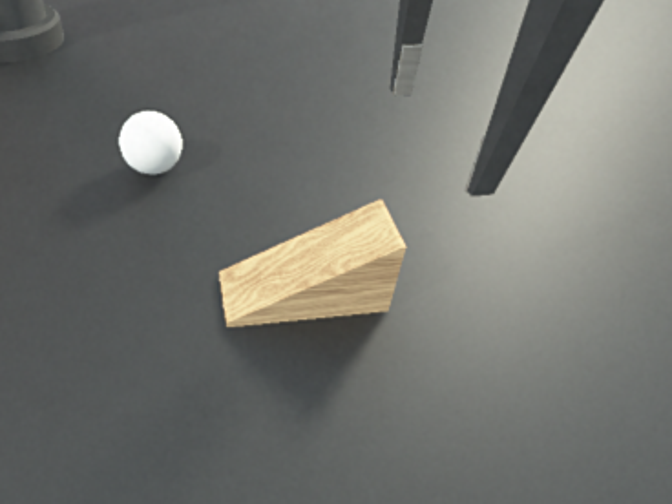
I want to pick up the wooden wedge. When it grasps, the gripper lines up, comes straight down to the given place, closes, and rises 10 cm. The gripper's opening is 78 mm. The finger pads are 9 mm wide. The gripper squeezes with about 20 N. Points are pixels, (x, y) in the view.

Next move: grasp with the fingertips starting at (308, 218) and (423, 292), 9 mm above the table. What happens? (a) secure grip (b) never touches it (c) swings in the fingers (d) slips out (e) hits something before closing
d
